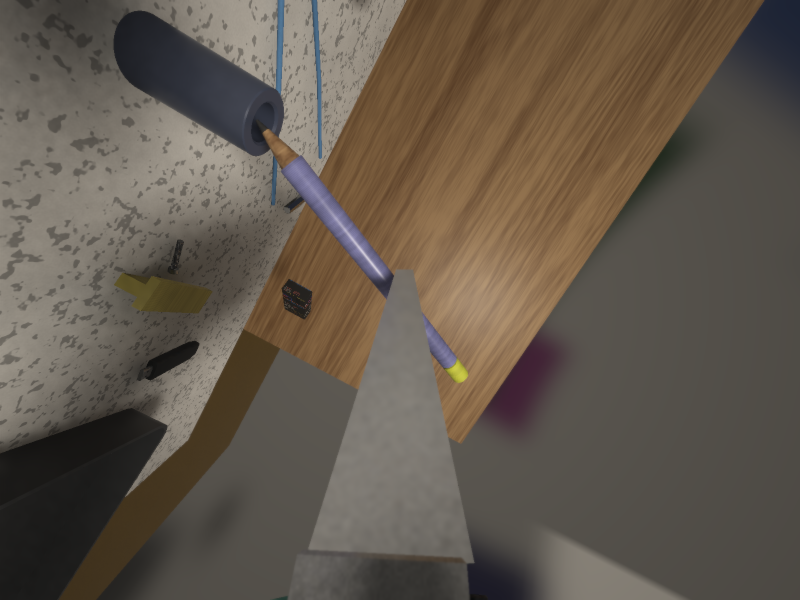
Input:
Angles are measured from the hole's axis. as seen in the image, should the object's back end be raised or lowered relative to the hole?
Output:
it should be raised.

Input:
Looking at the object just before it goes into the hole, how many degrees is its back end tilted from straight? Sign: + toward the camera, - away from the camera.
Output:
-18°

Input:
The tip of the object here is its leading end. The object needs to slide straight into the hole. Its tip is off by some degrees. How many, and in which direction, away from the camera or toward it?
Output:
18 degrees, toward the camera.

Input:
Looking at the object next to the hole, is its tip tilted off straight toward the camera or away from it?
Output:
Its tip is tilted off toward the camera.

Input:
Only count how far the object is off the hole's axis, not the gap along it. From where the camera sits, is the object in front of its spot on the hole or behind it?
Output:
in front

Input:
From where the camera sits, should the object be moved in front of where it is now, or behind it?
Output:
behind
